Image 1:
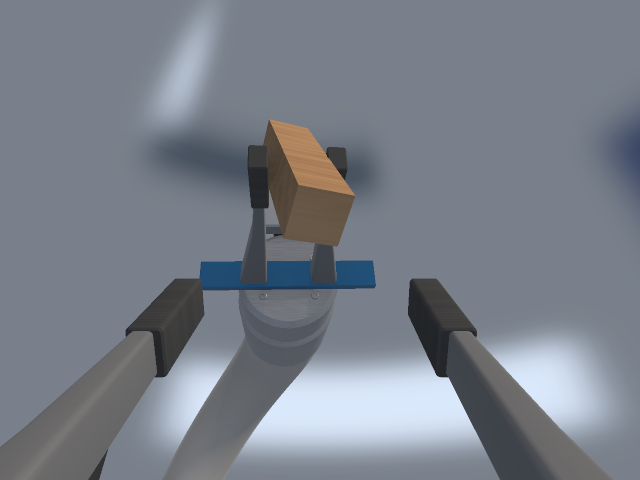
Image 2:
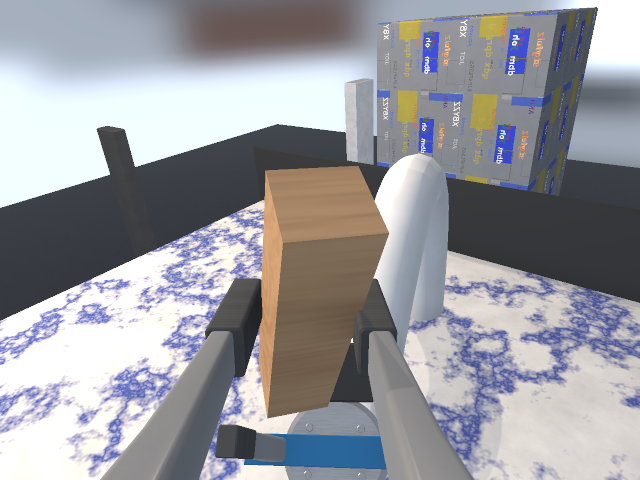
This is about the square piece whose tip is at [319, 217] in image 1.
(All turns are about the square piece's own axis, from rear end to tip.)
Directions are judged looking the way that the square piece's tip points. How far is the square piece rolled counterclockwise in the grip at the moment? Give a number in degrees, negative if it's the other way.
13
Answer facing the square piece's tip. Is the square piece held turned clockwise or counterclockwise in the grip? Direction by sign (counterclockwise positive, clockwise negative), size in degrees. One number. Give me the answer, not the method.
-13
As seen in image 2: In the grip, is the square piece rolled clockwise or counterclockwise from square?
counterclockwise
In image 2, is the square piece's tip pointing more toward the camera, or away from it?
away
